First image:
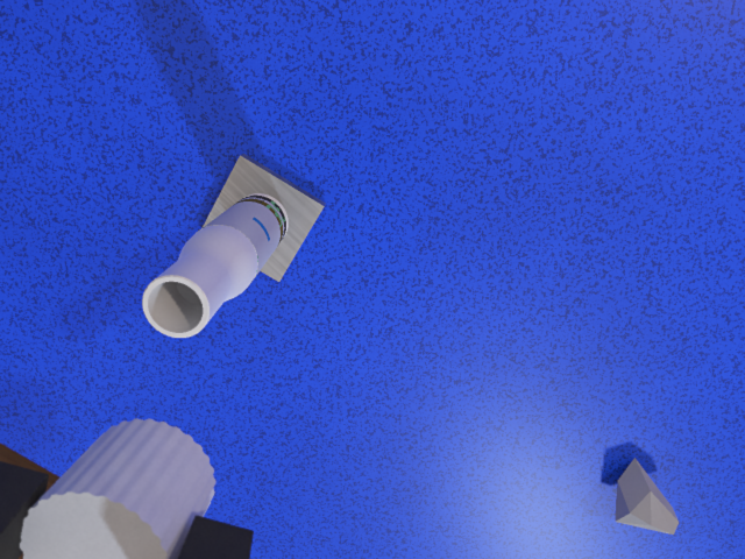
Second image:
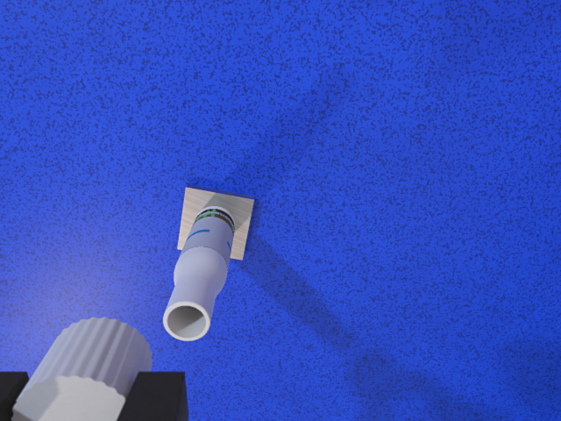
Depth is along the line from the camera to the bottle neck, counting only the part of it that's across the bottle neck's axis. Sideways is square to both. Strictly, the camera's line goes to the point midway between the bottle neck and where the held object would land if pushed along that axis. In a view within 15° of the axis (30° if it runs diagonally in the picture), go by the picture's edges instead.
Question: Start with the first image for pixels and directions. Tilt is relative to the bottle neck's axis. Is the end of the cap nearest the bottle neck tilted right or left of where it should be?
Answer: right
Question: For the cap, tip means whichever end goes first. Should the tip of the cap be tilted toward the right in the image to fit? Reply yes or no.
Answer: no
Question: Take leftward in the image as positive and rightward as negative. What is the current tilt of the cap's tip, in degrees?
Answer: -3°
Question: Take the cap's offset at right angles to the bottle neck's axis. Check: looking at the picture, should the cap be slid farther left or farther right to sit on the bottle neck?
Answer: Farther left
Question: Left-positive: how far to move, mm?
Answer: 16.2 mm
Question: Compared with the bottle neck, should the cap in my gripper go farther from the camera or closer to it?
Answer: It should go closer to the camera.
